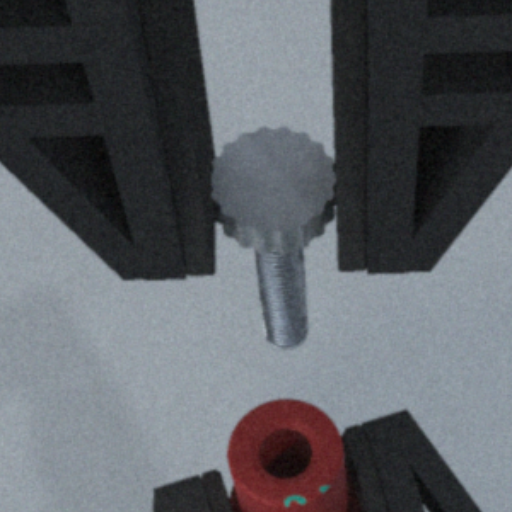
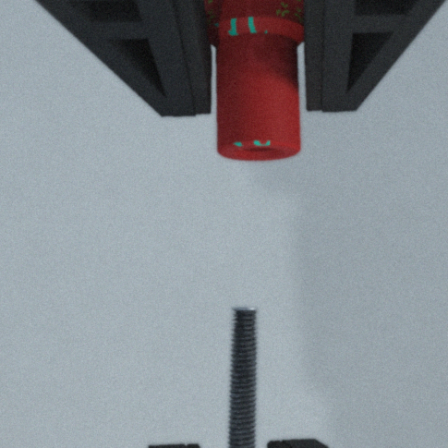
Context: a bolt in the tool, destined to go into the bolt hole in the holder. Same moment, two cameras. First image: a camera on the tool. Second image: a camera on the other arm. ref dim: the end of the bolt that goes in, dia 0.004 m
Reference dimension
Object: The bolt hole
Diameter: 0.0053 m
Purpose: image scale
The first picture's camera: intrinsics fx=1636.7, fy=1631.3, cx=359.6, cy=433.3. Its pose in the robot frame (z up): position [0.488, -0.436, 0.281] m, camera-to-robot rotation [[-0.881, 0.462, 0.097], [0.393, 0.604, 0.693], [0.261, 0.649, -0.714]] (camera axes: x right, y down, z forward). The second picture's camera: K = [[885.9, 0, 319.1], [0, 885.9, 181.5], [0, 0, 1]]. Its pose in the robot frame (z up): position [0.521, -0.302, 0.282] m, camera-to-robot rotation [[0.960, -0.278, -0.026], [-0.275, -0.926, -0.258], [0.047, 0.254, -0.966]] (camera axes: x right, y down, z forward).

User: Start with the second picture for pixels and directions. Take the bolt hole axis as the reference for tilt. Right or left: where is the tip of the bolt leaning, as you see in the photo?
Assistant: right
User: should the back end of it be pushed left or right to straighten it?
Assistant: right
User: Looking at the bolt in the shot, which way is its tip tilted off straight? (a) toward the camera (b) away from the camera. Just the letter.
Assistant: a
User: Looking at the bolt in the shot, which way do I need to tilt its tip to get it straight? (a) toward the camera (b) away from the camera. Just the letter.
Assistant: b
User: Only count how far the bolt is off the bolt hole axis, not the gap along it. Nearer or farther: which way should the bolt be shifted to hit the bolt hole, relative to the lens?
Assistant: Nearer
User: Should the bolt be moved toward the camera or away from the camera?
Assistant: toward the camera
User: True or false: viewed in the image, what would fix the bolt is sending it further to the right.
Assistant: True
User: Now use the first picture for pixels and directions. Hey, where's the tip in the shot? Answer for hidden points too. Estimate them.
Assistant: (286, 331)
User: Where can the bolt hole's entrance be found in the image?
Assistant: (284, 450)
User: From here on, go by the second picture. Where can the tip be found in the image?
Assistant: (245, 307)
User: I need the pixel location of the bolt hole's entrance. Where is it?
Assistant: (259, 153)
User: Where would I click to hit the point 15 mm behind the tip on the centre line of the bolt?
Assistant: (242, 421)
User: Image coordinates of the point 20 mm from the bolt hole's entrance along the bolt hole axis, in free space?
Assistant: (262, 302)
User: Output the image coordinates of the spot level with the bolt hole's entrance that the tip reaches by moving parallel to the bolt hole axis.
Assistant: (242, 158)
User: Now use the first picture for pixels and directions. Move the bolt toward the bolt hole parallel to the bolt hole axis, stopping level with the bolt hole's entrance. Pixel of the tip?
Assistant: (300, 418)
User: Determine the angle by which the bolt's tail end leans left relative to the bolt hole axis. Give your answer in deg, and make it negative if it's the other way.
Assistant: -2.3
